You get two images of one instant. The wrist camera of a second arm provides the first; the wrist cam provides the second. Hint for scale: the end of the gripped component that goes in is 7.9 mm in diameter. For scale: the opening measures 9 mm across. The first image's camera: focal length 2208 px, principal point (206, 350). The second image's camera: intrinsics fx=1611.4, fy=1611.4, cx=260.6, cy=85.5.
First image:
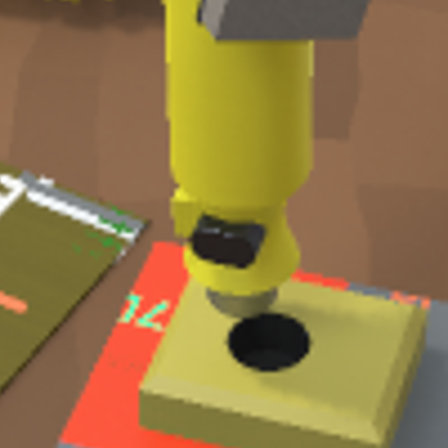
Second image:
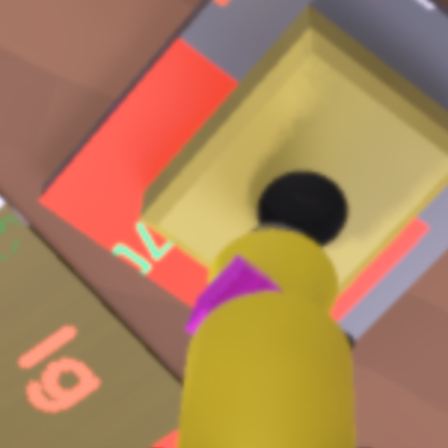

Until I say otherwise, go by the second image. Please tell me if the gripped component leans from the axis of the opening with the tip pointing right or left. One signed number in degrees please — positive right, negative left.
1.6
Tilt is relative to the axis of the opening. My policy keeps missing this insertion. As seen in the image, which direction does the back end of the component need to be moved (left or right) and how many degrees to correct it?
Right, 1.6 degrees
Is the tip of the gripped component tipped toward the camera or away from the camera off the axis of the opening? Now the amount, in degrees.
toward, 0.4°
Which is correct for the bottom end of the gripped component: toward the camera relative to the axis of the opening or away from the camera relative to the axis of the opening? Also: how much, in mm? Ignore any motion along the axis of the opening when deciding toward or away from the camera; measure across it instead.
away, 2 mm
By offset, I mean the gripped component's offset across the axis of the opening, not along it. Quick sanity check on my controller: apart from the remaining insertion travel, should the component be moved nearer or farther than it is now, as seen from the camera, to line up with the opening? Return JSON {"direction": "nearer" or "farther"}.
{"direction": "nearer"}
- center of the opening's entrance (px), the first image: (268, 341)
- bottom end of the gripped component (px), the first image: (242, 296)
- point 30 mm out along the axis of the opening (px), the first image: (274, 133)
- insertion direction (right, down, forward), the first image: [0.00, 0.70, 0.71]
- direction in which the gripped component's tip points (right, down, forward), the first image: [0.02, 0.72, 0.70]
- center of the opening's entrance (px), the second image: (302, 211)
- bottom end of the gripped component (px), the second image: (274, 254)
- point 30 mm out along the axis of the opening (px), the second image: (310, 381)
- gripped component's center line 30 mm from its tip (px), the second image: (266, 440)
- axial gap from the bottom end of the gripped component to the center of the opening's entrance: 5 mm
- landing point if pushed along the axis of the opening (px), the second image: (273, 229)
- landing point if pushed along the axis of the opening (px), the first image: (241, 329)
